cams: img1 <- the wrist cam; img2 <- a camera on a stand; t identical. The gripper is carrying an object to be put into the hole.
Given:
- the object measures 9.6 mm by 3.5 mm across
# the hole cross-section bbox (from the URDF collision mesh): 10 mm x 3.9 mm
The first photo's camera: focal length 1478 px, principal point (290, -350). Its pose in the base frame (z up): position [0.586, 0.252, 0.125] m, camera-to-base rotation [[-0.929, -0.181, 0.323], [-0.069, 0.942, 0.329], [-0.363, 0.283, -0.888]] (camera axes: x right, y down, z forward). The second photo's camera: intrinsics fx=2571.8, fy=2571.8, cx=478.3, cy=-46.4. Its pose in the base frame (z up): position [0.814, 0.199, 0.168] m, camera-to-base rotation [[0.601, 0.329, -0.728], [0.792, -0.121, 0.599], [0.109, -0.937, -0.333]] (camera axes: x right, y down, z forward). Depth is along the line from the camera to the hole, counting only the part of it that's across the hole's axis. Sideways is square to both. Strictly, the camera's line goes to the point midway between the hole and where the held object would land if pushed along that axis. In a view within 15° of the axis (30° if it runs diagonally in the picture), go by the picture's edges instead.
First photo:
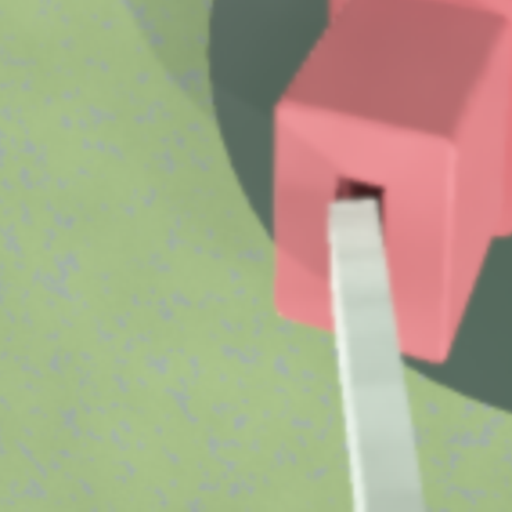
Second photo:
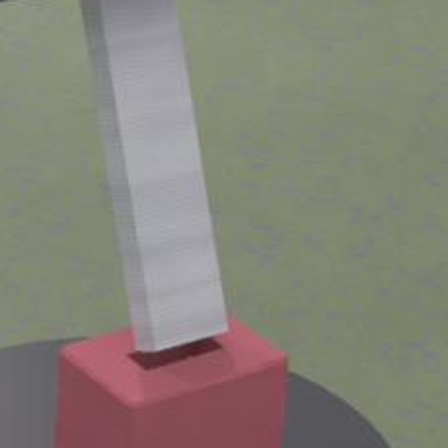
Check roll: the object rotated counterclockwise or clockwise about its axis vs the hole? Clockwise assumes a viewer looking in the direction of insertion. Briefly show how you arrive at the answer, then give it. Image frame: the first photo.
Across its tip, its midline runs from (331, 254) to (376, 251)
Matched to the hole, that would run from (331, 254) to (376, 252)
So it's rolled about 2° counterclockwise
Final answer: counterclockwise
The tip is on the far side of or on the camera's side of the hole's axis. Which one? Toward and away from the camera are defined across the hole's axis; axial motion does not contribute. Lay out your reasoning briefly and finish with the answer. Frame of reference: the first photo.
The first photo: tip at (354, 253), hole at (359, 235)
The second photo: tip at (182, 340), hole at (175, 351)
Let g be the gap along the axis, d the offset away from the first photo's camera, and s the offset to the right in the first photo
s ≈ 0.2 mm
In the first photo it looks 1.3 mm out along the axis: 0.68 g + 0.74 d = 1.3
In the second photo it looks 0.7 mm across the axis (right is positive): 0.96 d - 0.28 s = 0.7
Solving: g = 1.1 mm, d = 0.8 mm
Final answer: far side
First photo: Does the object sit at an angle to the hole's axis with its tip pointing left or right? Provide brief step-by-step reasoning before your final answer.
Tip at (354, 253)
20 mm back along its center line: (383, 473)
If it were straight, that would be at (254, 451)
The difference has a component of 126.1 px right
At about 16.08 px/mm, that's 126.1 / 16.08 = 7.8 mm
Its tail end leans asin(7.8 / 20) = 23° that way, so its tip points left
Final answer: left
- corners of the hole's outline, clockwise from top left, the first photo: (336, 174), (385, 186), (382, 295), (334, 282)
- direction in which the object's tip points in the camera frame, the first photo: [-0.05, -0.32, 0.95]
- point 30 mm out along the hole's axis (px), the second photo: (195, 90)
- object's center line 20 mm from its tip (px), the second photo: (152, 154)
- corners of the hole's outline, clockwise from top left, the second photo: (125, 354), (203, 332), (224, 347), (146, 371)
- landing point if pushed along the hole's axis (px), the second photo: (182, 349)
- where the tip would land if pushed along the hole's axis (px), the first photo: (358, 244)
